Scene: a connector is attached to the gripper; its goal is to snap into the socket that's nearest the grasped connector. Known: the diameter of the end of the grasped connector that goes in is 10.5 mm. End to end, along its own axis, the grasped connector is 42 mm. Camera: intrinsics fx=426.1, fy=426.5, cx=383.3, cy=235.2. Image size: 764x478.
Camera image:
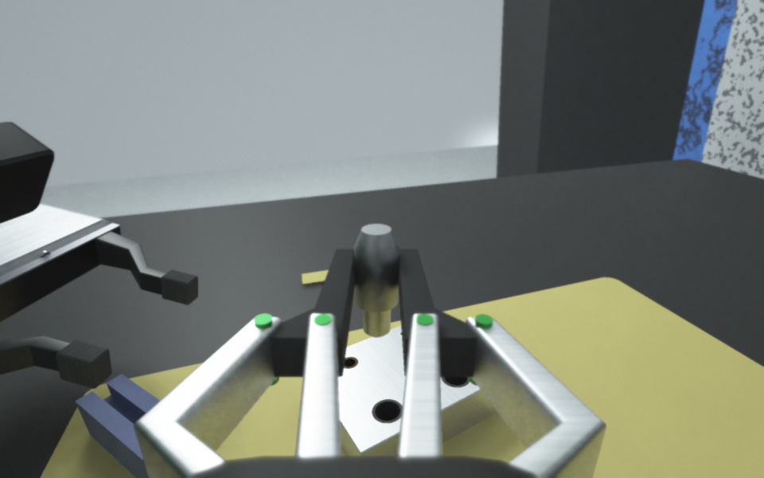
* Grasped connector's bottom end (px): (376, 332)
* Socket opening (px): (387, 410)
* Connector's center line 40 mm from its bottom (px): (376, 235)
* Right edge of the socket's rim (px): (400, 409)
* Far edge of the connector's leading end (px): (376, 326)
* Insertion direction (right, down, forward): [0.06, 0.92, 0.39]
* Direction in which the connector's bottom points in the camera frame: [0.00, 0.92, 0.38]
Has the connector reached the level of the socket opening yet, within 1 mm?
No
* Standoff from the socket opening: 39.9 mm
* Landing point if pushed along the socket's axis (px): (383, 411)
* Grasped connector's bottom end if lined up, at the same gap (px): (381, 331)
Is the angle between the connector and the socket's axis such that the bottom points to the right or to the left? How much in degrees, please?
Left, 4 degrees
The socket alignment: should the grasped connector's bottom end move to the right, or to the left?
Right
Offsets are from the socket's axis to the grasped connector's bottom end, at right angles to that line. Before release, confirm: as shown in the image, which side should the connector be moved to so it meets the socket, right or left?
Right
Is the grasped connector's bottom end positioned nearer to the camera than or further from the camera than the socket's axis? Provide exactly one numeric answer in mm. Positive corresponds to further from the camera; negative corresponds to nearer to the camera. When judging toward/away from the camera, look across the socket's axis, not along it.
0.1
